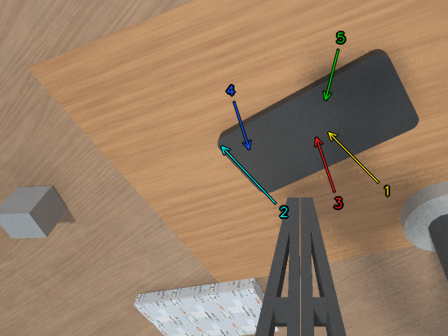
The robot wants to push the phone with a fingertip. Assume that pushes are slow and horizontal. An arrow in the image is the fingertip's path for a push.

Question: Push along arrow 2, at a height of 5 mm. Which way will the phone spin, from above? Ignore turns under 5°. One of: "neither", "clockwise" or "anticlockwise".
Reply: clockwise
